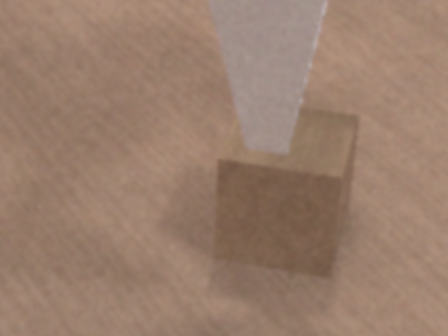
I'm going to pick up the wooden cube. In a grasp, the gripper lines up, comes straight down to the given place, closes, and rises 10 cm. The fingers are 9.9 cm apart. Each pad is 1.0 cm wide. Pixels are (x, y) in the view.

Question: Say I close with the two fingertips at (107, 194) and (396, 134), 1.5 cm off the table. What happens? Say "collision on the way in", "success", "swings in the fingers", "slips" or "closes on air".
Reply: slips
